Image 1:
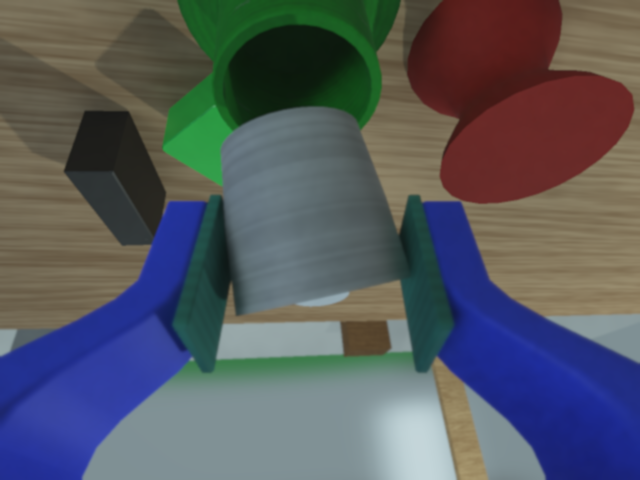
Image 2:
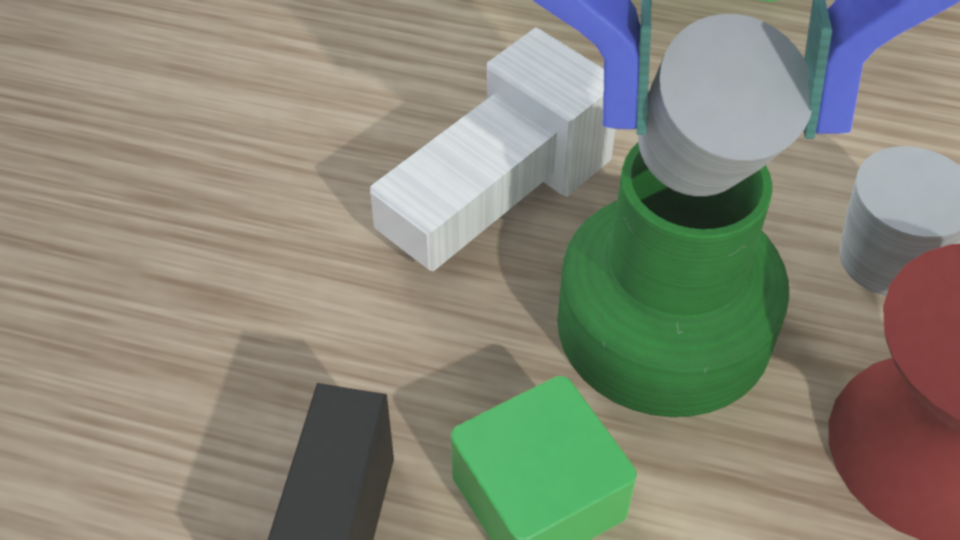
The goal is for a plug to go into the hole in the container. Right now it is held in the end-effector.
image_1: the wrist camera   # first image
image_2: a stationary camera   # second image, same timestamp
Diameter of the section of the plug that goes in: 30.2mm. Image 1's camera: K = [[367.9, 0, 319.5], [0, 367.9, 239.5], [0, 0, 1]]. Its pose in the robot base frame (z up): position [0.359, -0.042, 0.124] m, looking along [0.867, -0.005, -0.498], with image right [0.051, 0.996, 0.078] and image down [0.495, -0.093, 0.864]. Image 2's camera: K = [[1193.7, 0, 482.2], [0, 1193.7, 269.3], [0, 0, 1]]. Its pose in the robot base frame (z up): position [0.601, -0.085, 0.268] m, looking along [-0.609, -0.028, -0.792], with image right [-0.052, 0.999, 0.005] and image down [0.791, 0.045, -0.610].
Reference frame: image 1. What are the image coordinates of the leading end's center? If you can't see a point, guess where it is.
x=290, y=144
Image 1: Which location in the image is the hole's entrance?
x=298, y=98
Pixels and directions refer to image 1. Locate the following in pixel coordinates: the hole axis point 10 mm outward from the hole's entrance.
x=301, y=132
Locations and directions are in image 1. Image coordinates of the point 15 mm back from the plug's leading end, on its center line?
x=307, y=218
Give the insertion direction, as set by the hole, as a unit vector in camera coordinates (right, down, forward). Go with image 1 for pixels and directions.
[-0.08, -0.86, 0.50]
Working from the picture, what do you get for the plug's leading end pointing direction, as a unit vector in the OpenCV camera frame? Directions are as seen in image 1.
[-0.22, -0.97, 0.14]
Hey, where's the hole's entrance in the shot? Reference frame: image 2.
x=696, y=178
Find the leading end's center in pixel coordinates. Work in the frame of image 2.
x=695, y=140
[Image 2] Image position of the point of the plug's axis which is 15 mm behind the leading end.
x=715, y=114
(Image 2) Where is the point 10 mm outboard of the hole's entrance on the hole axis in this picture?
x=703, y=149
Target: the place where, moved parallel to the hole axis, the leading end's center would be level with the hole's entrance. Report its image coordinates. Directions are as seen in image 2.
x=687, y=178
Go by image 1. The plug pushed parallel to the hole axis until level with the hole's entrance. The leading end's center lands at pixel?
x=288, y=99
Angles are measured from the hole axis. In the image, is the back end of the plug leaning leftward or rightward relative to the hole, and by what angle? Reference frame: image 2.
Rightward, 12°
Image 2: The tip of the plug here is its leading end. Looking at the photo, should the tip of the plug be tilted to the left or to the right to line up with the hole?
To the right.
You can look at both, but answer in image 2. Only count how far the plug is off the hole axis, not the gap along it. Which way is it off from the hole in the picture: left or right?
Left
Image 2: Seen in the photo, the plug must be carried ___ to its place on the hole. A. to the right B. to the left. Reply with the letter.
A
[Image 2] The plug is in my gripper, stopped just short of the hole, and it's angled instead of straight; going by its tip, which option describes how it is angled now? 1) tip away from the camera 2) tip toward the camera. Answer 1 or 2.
1
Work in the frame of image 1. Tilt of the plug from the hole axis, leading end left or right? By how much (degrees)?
9° left
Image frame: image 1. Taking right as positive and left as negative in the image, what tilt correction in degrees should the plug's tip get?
9°
